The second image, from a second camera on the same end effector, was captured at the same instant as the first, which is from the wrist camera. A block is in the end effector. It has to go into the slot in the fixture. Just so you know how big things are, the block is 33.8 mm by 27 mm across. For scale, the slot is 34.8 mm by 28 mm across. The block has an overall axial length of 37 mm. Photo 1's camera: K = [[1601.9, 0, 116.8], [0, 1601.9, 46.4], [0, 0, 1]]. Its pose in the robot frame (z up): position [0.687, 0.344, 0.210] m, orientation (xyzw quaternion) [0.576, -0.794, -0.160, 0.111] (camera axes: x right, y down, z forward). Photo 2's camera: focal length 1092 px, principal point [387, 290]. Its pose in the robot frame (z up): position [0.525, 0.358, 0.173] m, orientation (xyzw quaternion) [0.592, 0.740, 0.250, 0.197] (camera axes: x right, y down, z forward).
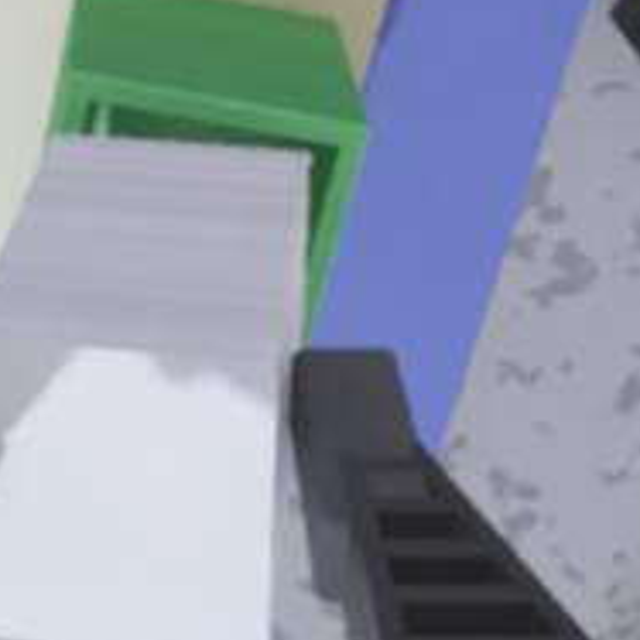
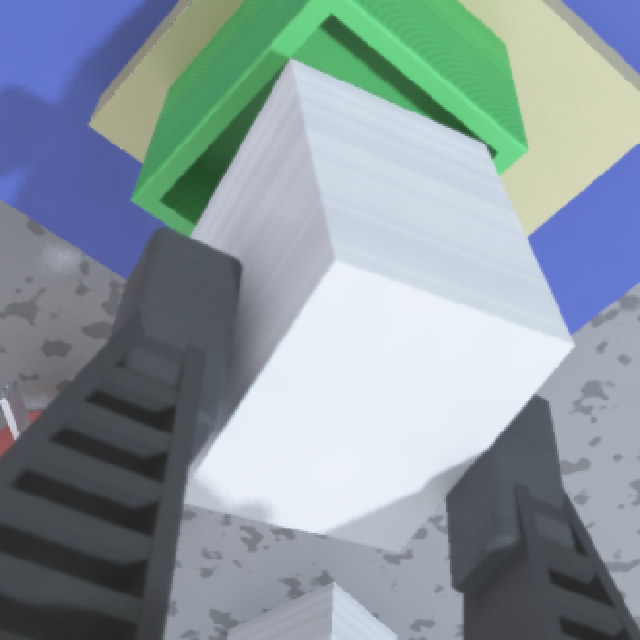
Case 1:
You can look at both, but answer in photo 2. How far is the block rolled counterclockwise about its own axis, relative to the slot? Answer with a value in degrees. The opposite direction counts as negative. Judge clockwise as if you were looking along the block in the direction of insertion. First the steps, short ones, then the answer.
Across its leading end, its midline runs from [225, 173] to [413, 244]
Matched to the slot, that would run from [237, 156] to [401, 258]
So it's rolled about 12° counterclockwise
So: 12
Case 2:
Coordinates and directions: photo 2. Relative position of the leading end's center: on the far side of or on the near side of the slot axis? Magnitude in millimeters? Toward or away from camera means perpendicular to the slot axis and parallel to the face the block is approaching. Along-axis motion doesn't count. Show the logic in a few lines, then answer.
Photo 2: leading end at [323, 210], slot at [326, 177]
Photo 1: leading end at [179, 279], slot at [181, 260]
Let g be the gap along the axis, d the offset away from photo 2's camera, and s the offset to the right in photo 2
s ≈ 0.0 mm
In photo 2 it looks 4.1 mm out along the axis: 0.52 g + 0.85 d = 4.1
In photo 1 it looks 2.0 mm out along the axis: 0.5 g - 0.81 d + 0.32 s = 2.0
Solving: g = 5.9 mm, d = 1.2 mm
So: far side, 1.2 mm
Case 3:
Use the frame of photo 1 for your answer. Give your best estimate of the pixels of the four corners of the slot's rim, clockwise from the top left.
[88, 99], [341, 146], [267, 408], [32, 367]
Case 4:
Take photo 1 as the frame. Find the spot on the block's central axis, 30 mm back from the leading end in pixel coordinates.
[132, 457]
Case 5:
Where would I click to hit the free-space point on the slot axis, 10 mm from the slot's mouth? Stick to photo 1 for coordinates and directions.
[184, 307]
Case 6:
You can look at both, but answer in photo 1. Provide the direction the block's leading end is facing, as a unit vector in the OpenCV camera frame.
[0.18, -0.42, 0.89]
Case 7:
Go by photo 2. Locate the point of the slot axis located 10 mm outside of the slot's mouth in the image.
[323, 220]
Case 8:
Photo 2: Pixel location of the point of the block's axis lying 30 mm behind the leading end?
[360, 375]
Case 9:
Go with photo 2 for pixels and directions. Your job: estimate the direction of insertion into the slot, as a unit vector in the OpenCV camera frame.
[0.00, -0.60, 0.80]
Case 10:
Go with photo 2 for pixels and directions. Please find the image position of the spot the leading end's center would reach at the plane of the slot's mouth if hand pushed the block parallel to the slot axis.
[325, 185]
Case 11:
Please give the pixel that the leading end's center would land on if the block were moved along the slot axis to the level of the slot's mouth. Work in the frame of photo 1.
[177, 252]
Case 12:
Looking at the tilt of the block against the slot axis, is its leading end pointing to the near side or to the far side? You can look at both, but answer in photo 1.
near side
